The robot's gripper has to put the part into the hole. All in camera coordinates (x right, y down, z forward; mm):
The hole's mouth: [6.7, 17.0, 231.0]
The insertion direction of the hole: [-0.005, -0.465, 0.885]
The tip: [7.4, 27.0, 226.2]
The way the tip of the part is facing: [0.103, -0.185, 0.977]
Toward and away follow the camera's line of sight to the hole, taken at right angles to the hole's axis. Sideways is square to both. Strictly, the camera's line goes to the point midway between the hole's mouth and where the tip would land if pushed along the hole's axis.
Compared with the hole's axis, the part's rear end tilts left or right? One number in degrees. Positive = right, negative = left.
-5.1
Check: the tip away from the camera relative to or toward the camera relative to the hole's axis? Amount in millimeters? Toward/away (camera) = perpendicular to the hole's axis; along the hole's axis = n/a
Away, 6.6 mm
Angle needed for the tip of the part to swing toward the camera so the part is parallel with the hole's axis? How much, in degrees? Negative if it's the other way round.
17.4
